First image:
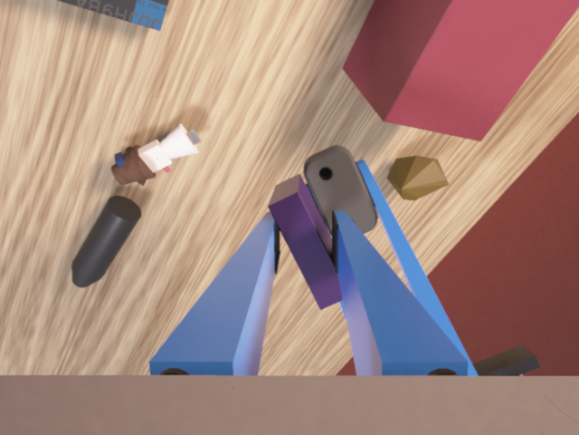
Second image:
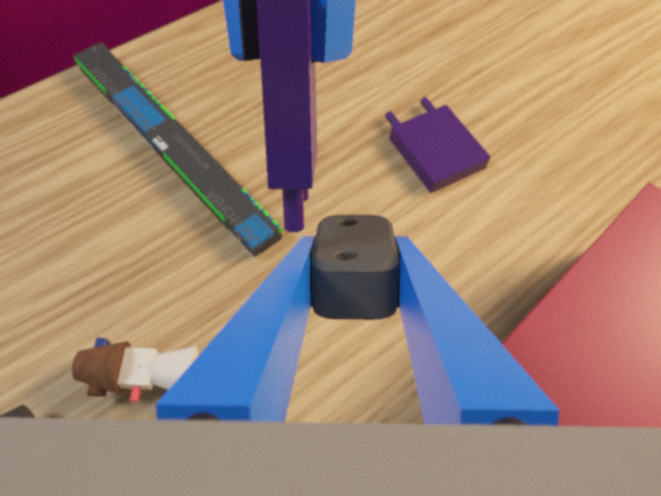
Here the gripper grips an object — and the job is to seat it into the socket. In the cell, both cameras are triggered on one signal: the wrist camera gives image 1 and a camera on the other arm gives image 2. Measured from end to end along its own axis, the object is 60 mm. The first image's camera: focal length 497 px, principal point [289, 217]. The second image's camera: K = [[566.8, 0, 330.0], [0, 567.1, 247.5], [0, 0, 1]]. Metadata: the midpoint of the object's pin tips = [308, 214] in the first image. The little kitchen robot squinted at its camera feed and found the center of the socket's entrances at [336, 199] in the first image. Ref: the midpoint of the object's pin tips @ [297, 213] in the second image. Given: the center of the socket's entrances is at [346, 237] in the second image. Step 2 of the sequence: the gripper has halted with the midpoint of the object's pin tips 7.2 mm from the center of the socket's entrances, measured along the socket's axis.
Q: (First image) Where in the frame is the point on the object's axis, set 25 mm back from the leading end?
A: [308, 228]
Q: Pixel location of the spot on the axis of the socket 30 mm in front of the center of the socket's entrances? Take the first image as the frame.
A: [341, 213]
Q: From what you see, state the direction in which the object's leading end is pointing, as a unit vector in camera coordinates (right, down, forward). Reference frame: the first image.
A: [0.03, -0.21, 0.98]
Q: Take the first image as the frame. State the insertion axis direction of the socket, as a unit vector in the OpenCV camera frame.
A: [0.03, -0.21, 0.98]
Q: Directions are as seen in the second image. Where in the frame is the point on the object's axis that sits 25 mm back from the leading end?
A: [293, 127]
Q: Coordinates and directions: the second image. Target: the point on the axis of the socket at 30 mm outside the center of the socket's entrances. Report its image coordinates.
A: [345, 135]
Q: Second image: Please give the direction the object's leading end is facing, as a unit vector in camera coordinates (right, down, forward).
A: [0.01, 0.92, 0.38]
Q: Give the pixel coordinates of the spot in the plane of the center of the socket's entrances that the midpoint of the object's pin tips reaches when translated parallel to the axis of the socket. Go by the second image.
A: [298, 237]
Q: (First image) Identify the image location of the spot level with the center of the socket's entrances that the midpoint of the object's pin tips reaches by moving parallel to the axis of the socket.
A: [308, 211]
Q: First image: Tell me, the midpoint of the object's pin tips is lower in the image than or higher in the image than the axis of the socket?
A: lower
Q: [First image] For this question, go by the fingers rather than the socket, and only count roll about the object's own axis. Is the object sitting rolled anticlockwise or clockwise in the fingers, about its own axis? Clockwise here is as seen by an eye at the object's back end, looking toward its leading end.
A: anticlockwise
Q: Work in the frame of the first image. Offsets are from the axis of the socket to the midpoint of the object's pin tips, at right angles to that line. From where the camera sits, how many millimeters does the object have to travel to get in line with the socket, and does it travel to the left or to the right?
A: 13.0 mm, to the right
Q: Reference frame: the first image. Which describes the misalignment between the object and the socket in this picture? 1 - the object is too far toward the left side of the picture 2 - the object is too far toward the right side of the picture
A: 1
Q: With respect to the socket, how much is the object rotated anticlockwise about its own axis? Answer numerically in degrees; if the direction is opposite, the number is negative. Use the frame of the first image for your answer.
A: 2
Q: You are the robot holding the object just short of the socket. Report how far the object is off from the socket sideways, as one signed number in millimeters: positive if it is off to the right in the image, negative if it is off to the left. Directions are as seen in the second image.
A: -14.1 mm
